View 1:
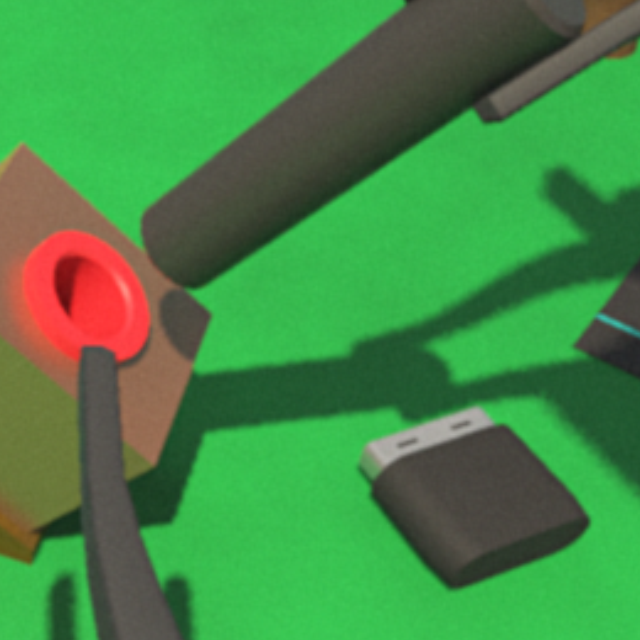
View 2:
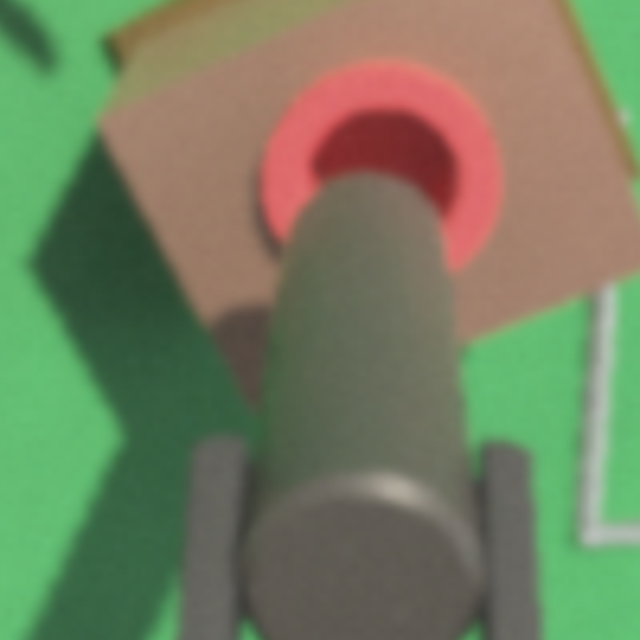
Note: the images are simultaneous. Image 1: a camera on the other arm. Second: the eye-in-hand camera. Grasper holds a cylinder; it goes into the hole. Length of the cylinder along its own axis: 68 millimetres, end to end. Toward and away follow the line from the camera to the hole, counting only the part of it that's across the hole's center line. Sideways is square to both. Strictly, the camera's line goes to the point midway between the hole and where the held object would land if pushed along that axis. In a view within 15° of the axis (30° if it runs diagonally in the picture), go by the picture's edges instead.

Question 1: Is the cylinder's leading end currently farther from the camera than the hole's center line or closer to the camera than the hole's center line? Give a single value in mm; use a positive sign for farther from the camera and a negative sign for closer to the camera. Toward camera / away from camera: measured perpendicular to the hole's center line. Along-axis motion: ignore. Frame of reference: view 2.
1.0
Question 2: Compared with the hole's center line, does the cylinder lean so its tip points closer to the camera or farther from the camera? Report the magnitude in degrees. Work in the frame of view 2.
0°
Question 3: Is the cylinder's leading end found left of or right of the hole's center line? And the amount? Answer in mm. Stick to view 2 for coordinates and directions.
left, 1.7 mm
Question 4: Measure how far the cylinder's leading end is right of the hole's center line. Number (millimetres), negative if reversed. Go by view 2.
-1.7
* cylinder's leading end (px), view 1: [173, 248]
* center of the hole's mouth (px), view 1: [93, 294]
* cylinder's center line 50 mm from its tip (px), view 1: [426, 65]
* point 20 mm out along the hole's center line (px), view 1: [169, 238]
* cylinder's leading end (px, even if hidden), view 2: [365, 249]
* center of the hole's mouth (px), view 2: [381, 184]
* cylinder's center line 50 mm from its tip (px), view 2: [362, 472]
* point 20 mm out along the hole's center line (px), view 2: [382, 243]
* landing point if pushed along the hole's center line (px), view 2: [366, 193]
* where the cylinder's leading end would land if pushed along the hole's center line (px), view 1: [102, 301]
